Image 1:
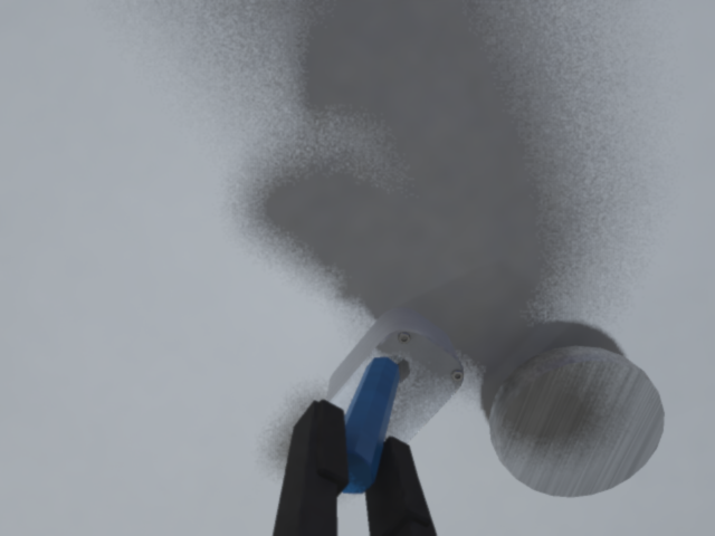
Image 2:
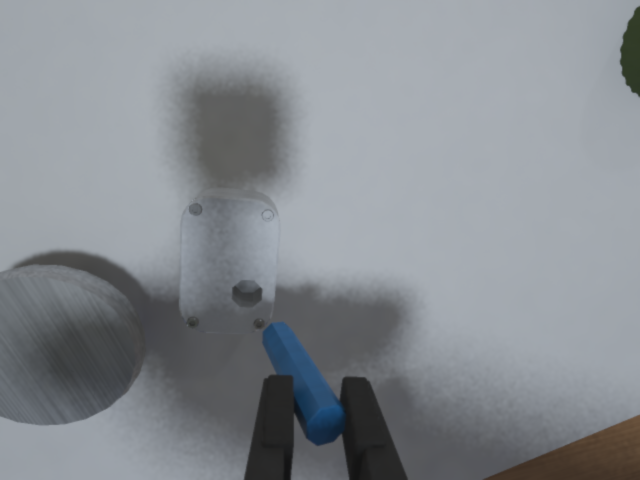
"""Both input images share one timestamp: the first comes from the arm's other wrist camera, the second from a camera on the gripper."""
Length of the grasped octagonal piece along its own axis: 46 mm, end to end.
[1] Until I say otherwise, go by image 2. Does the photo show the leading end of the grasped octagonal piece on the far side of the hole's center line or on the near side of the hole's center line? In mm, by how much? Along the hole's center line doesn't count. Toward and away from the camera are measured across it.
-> 7 mm to the far side
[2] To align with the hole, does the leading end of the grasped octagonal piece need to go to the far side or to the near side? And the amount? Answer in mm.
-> 7 mm to the near side
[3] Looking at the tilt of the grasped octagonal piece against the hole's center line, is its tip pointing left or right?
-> left
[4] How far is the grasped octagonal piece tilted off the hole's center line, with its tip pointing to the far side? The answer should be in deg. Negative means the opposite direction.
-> 4
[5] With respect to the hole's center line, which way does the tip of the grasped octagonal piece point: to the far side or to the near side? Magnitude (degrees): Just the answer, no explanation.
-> 4° to the far side
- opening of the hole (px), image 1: [393, 369]
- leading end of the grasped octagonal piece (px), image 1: [383, 371]
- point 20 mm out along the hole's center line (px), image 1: [399, 402]
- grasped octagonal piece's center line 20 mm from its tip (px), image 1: [371, 405]
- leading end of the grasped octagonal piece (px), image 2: [276, 335]
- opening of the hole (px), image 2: [247, 293]
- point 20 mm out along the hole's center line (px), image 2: [245, 318]
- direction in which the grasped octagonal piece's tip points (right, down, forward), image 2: [-0.38, -0.22, 0.90]
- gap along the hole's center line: 20 mm
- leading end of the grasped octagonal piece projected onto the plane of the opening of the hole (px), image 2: [274, 308]
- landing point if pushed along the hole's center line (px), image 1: [380, 342]
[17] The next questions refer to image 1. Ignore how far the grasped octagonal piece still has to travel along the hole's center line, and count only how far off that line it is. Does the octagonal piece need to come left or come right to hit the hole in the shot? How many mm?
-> Right, 4 mm
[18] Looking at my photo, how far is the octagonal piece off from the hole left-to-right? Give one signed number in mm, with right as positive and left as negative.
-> -4 mm
